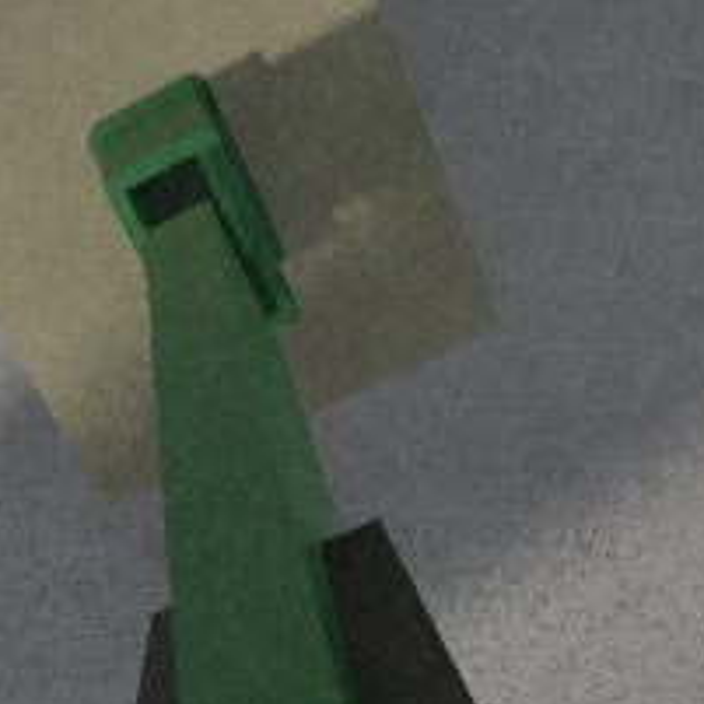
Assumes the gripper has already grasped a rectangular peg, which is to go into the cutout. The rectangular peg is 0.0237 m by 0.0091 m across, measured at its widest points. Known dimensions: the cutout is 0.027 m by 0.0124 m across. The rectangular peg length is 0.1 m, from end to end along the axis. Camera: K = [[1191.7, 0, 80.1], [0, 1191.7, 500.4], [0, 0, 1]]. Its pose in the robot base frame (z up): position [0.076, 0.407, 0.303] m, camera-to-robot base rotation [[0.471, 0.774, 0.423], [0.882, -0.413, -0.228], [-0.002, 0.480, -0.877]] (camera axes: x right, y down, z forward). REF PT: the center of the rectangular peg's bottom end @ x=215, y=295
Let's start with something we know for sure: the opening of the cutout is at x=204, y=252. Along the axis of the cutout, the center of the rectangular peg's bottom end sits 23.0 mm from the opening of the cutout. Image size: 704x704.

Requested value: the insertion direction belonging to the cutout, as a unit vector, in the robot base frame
[0.00, 0.00, -1.00]
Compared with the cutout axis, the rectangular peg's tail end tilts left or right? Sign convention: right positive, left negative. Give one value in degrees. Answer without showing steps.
-1.3
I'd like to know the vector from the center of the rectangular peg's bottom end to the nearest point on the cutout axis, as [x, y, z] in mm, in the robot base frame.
[1.6, 0.0, 0.0]
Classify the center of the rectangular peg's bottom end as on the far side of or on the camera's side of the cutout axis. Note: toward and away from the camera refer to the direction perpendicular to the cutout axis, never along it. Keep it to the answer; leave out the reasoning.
Camera's side
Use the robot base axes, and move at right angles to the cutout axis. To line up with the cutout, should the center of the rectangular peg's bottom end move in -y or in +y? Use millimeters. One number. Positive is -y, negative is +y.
0.0
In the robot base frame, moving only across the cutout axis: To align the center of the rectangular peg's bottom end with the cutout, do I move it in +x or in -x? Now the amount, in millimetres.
1.6 mm +x
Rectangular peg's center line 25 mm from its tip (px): x=232, y=370
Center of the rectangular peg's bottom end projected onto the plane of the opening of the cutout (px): x=200, y=243
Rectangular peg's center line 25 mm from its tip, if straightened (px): x=237, y=369
